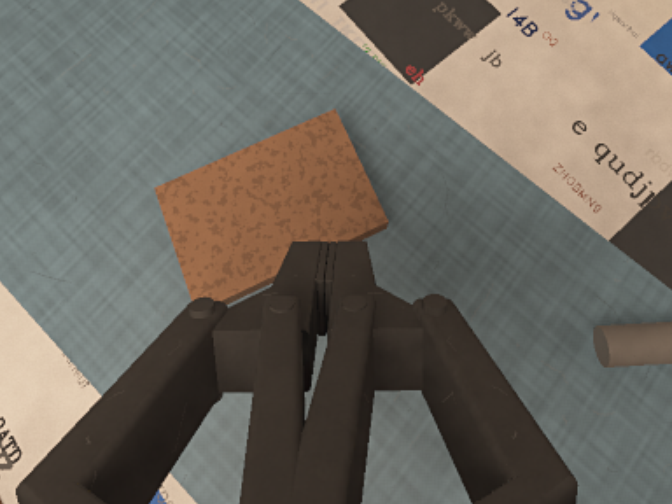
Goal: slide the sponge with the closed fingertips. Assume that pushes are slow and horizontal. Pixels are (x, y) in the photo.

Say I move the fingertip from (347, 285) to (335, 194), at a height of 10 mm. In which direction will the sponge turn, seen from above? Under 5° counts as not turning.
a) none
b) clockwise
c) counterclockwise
c
